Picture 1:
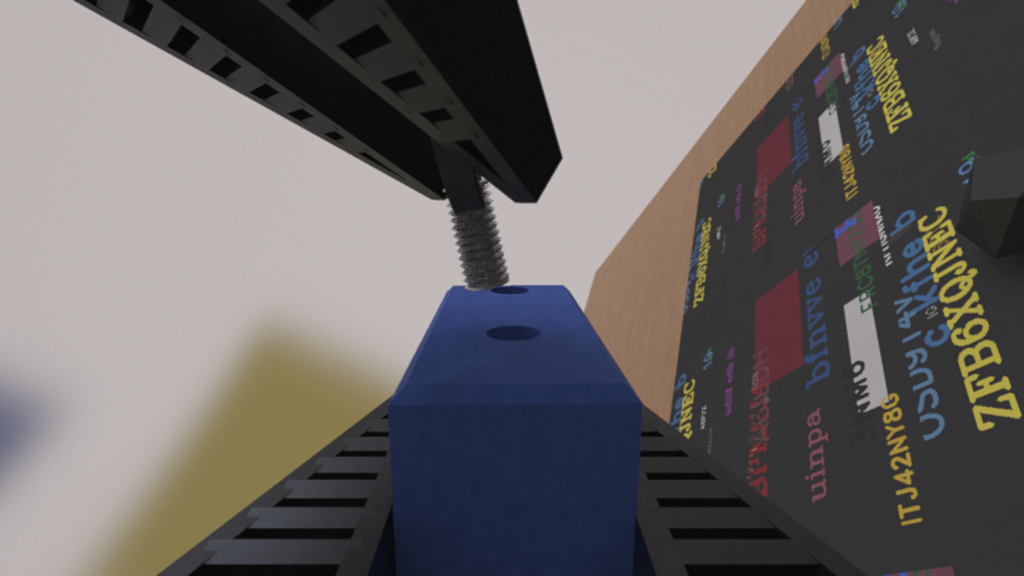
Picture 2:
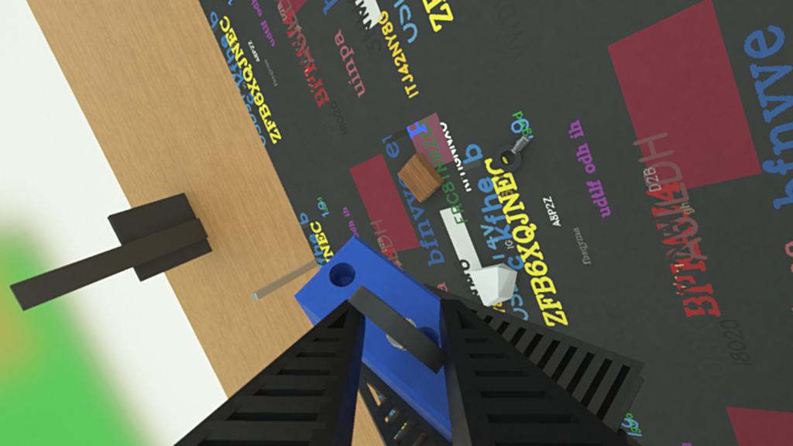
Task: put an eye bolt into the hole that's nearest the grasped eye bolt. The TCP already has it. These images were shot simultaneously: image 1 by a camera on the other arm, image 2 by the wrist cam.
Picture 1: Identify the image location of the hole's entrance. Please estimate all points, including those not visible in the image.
(513, 332)
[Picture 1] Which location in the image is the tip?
(487, 284)
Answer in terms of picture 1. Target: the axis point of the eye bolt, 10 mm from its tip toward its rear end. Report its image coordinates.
(475, 227)
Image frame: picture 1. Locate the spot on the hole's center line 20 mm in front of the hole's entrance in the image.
(513, 210)
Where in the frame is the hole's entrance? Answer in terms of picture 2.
(425, 341)
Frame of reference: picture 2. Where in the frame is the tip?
(406, 336)
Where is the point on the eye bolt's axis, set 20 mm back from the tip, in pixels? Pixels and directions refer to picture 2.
(400, 330)
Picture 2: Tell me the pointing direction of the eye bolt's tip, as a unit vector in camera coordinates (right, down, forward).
[0.10, 0.34, 0.94]
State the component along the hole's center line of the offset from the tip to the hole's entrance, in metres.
0.0072 m
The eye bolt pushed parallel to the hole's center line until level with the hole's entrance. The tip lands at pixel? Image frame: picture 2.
(405, 342)
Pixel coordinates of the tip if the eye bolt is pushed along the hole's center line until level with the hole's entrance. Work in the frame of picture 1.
(488, 325)
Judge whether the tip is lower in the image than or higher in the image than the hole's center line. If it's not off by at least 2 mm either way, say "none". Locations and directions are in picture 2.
none
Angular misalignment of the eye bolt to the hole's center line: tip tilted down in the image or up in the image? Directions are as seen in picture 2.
up
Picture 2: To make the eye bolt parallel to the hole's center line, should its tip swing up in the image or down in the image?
down
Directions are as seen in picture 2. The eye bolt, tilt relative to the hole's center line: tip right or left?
right
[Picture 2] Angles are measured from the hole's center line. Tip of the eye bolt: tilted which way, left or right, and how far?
5° to the right
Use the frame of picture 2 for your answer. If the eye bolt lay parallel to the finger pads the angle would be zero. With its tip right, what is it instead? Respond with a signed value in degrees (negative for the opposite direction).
+5
